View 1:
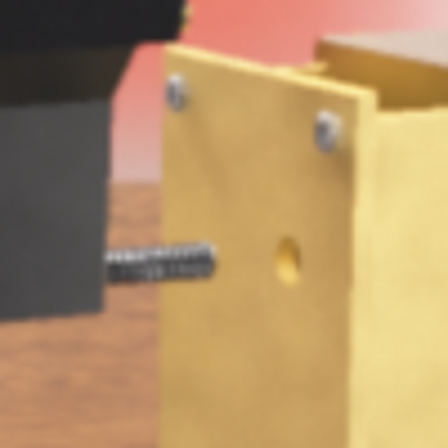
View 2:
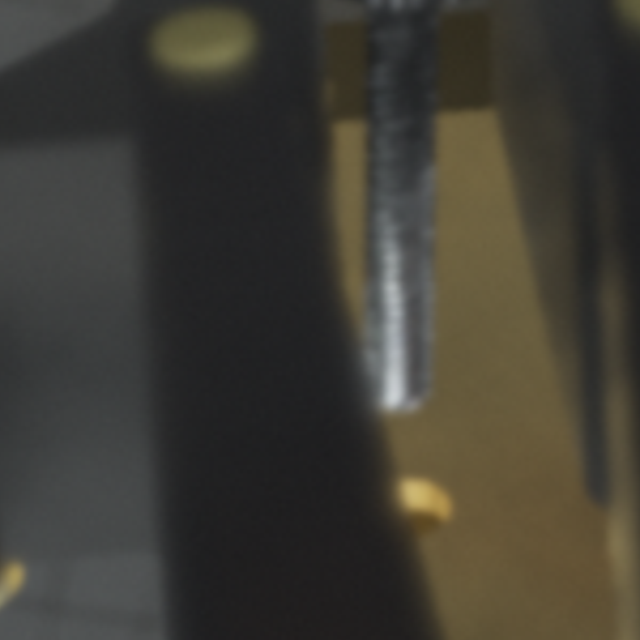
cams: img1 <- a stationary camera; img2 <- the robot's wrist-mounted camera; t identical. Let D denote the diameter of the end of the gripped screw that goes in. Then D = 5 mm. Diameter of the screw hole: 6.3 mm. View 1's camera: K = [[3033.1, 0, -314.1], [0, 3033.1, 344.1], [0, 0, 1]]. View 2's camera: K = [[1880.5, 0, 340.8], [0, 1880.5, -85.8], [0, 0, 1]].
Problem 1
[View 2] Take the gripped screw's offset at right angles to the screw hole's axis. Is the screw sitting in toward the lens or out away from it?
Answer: in

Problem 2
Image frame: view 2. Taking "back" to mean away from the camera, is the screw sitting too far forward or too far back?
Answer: too far forward

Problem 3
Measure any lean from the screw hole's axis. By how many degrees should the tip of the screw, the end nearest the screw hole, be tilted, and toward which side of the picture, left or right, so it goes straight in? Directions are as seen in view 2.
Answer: 5° to the right

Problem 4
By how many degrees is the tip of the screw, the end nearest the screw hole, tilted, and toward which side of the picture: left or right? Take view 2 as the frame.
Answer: 5° to the left

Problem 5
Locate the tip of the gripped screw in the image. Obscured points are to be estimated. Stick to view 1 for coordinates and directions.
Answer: (209, 260)

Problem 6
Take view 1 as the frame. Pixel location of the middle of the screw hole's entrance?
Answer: (288, 260)

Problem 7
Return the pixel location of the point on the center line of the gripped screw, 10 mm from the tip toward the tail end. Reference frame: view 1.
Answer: (134, 266)

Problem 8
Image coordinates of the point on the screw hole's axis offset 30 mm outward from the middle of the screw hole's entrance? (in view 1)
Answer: (73, 280)

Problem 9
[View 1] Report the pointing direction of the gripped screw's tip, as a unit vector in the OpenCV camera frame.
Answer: [0.97, -0.08, 0.23]

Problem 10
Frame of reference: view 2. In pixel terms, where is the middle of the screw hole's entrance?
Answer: (407, 509)

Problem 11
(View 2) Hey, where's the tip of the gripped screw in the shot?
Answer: (397, 392)

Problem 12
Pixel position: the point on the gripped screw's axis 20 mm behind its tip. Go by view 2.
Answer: (400, 148)

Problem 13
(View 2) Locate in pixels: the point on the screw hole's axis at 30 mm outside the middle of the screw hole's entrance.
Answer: (377, 159)

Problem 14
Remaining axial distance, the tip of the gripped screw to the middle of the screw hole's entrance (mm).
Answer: 11 mm

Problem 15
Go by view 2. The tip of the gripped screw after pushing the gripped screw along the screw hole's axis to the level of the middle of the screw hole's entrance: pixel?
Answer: (407, 517)

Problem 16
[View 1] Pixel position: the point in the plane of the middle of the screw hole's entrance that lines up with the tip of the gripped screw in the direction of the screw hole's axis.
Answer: (288, 253)
